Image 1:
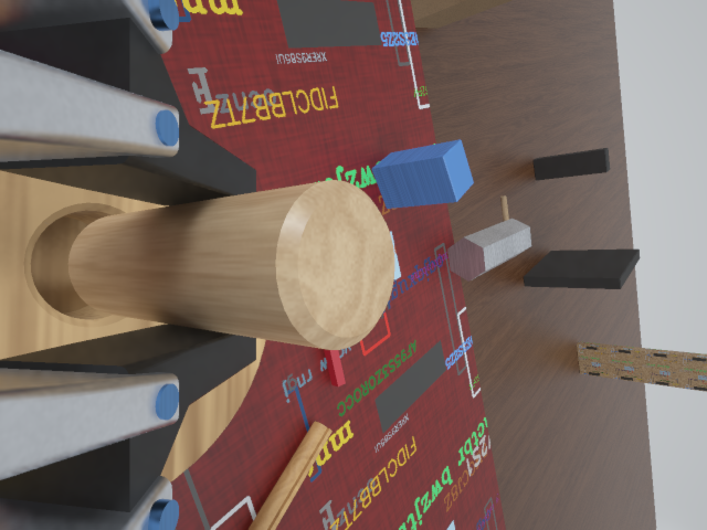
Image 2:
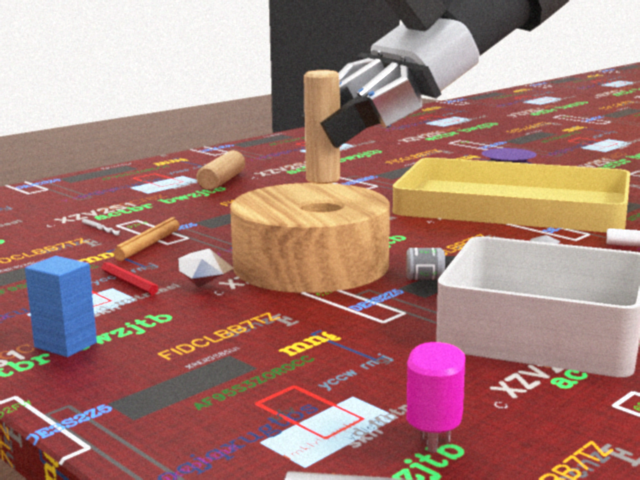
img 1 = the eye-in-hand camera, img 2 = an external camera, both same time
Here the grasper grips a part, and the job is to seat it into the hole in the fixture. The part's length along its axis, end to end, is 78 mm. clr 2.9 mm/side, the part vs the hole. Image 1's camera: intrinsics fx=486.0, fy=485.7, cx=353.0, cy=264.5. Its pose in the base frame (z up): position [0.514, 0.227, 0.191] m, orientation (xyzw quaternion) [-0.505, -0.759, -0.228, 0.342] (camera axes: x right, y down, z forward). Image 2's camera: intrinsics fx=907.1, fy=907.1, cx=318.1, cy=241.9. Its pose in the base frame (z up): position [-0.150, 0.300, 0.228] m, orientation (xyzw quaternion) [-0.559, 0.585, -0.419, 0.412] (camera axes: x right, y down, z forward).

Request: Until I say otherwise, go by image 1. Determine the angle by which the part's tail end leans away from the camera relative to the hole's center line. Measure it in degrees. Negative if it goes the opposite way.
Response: 0
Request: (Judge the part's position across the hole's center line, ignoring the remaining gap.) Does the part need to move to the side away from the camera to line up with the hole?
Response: Yes
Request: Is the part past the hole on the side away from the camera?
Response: No
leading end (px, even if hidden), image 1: (120, 265)
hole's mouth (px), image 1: (96, 265)
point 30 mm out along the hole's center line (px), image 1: (146, 265)
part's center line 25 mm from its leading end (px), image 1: (169, 265)
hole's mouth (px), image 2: (321, 205)
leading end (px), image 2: (323, 180)
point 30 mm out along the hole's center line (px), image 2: (320, 166)
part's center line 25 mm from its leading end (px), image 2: (322, 146)
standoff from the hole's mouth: 19 mm
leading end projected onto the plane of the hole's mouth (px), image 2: (323, 205)
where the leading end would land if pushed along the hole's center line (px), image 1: (90, 265)
